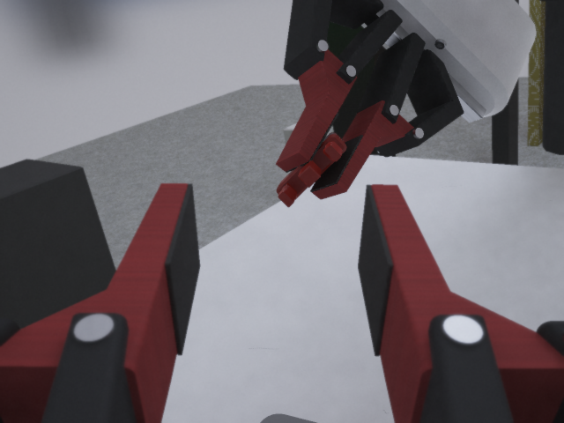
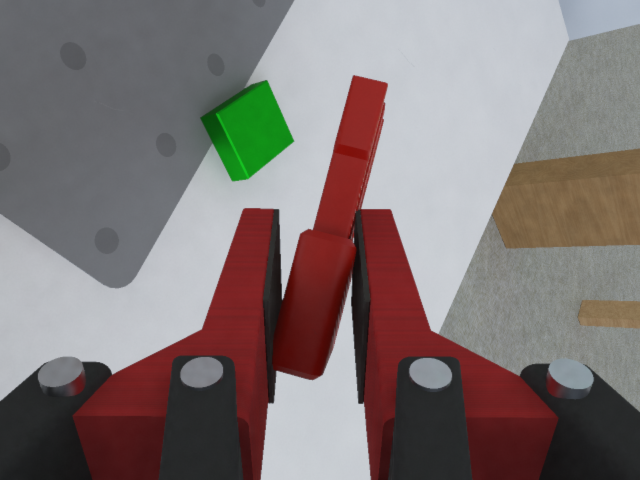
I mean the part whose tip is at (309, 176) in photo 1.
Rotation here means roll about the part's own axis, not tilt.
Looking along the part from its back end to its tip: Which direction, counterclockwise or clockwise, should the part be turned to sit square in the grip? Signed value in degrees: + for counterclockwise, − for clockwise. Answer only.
-5.0
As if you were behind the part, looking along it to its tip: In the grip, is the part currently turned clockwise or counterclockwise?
counterclockwise
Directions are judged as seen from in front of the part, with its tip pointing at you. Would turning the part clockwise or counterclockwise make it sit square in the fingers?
counterclockwise
